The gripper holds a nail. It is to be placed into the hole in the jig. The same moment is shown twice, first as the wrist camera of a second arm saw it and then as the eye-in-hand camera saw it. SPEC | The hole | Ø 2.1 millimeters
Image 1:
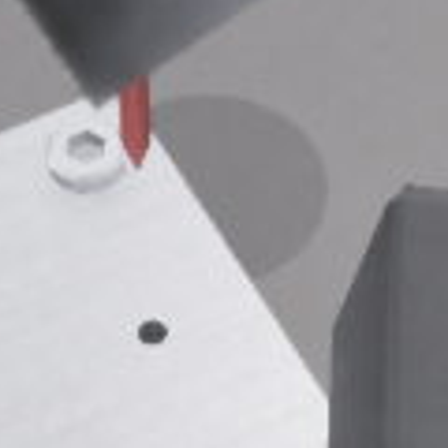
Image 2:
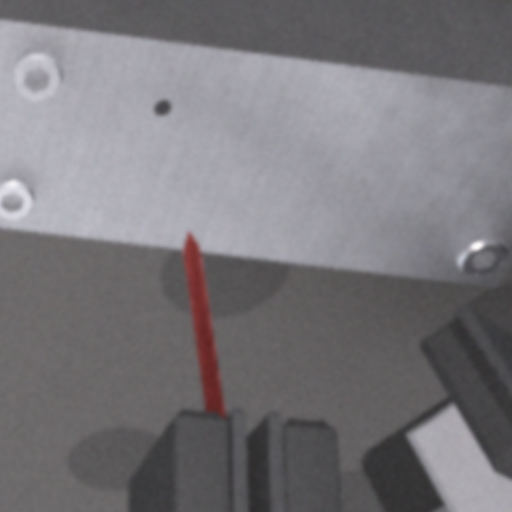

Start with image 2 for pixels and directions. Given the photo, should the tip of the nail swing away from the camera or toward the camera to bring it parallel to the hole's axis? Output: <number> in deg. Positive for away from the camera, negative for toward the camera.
0
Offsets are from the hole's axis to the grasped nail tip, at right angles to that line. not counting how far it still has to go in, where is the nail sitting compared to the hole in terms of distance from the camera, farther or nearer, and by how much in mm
farther, 1.6 mm
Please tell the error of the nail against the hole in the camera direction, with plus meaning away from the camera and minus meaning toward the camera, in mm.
+1.6 mm
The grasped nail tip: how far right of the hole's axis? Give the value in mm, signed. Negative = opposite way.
0.9
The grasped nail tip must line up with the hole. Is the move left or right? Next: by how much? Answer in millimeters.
Left, 0.9 mm
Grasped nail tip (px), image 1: (137,169)
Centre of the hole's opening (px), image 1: (152,332)
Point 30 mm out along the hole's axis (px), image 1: (137,51)
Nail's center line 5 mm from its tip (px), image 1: (134,117)
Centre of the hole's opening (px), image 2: (162,108)
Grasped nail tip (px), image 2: (189,232)
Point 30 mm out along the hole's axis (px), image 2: (186,276)
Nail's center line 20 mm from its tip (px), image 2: (208,365)
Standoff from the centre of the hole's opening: 21.3 mm
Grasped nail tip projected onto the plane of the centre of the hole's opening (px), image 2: (172,118)
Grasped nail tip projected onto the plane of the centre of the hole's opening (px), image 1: (148,355)
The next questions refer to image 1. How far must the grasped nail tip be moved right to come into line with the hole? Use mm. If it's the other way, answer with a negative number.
0.4
